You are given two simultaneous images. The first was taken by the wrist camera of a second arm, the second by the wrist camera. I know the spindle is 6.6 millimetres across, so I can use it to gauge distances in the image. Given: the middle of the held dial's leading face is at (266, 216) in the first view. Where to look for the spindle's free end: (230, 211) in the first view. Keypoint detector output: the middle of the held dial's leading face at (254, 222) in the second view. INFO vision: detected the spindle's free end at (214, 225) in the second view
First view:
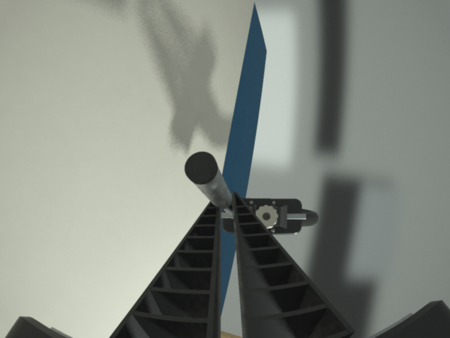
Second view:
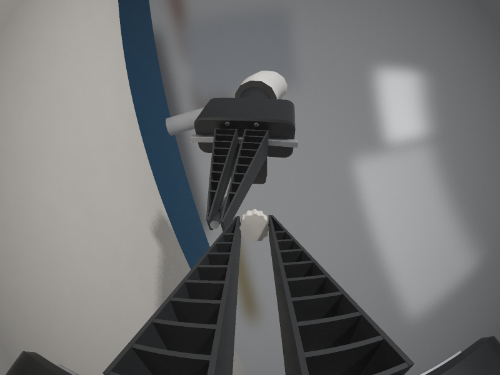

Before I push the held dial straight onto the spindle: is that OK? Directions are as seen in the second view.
Not yet. Shift the held dial 28 mm left and 12 mm to the far side. Then push it straight on.
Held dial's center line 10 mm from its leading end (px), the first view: (265, 218)
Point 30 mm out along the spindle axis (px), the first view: (234, 217)
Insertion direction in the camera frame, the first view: [-0.15, -0.39, -0.91]
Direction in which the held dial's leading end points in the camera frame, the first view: [-0.15, -0.39, -0.91]
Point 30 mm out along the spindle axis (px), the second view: (206, 239)
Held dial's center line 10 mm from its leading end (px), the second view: (254, 226)
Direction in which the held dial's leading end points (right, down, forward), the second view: [0.01, -0.12, 0.99]
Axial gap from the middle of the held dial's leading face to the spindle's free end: 5 mm
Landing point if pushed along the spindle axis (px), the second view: (254, 220)
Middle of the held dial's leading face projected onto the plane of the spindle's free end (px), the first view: (266, 215)
